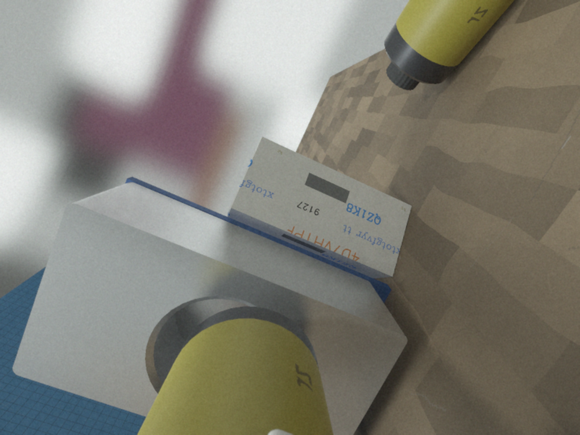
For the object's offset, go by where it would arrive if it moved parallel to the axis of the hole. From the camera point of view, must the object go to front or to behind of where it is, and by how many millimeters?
To behind, 6.4 mm
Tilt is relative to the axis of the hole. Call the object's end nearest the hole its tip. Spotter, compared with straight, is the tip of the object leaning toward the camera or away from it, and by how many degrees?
Away from the camera, 5.3°
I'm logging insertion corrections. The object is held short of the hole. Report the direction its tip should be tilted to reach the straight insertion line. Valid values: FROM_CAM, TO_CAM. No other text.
TO_CAM
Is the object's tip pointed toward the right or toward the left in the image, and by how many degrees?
Toward the right, 1.7°
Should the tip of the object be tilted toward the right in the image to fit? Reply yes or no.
no
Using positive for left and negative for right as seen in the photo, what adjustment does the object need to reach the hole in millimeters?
+9.7 mm
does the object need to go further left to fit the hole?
yes
